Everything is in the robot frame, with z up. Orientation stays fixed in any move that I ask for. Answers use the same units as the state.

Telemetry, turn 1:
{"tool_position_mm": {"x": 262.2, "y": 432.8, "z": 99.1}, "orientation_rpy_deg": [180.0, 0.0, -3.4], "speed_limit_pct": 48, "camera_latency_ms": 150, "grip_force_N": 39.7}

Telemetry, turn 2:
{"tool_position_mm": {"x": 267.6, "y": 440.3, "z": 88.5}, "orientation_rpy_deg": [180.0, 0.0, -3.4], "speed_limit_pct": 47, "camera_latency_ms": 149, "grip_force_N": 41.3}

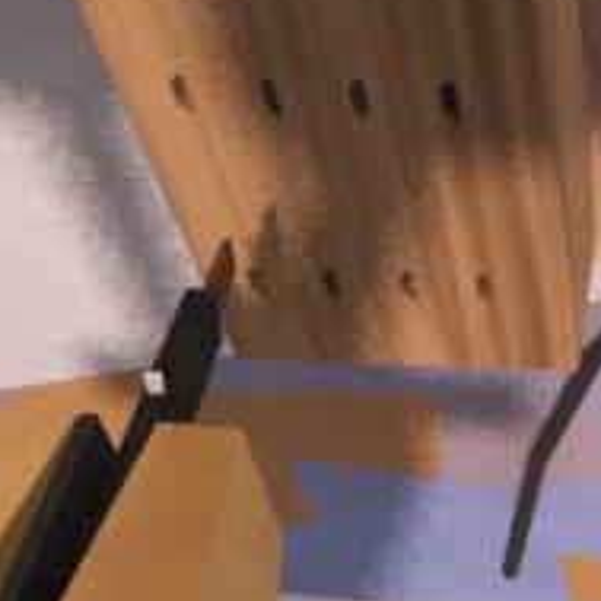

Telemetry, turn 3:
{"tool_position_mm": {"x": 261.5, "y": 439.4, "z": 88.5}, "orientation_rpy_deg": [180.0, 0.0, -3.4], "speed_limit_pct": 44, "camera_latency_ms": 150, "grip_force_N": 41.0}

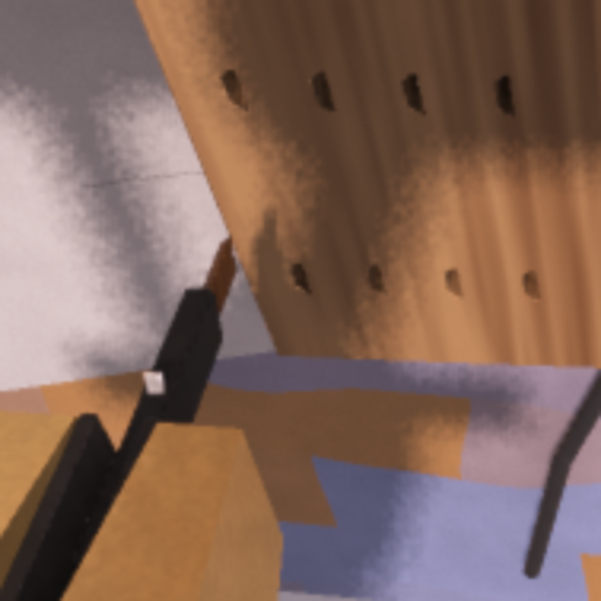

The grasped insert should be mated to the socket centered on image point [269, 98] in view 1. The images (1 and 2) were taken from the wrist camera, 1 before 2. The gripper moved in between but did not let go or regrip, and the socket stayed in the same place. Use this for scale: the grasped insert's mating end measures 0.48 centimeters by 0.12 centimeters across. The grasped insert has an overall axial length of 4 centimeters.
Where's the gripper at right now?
{"x": 261.5, "y": 439.4, "z": 88.5}
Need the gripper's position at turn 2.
{"x": 267.6, "y": 440.3, "z": 88.5}
